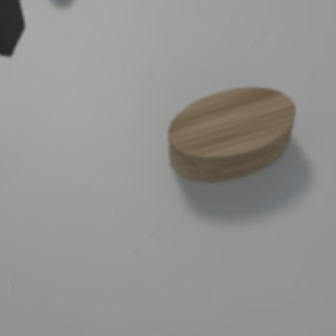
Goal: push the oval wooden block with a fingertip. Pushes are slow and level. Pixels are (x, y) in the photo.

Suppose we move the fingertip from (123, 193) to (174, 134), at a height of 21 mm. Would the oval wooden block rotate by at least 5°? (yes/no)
yes
